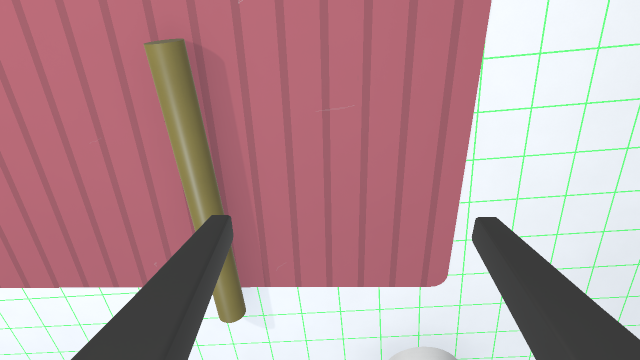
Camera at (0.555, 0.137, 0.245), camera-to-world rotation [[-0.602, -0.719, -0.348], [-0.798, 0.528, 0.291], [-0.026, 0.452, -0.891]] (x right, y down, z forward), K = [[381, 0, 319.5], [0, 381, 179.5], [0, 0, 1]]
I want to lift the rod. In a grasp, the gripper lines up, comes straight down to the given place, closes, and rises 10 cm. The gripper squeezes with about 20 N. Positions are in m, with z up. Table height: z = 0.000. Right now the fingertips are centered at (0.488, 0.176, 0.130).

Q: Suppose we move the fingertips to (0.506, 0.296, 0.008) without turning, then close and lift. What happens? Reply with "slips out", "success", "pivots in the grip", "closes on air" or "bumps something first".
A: success

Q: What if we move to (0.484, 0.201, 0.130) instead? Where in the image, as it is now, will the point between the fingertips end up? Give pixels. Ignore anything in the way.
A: (304, 265)

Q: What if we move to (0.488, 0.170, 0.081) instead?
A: (357, 161)
